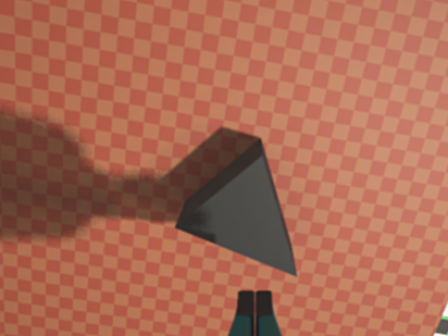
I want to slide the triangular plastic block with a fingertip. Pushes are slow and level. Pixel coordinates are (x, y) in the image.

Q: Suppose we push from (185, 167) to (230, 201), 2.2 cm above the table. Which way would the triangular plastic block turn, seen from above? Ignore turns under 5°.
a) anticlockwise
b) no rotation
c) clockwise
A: b
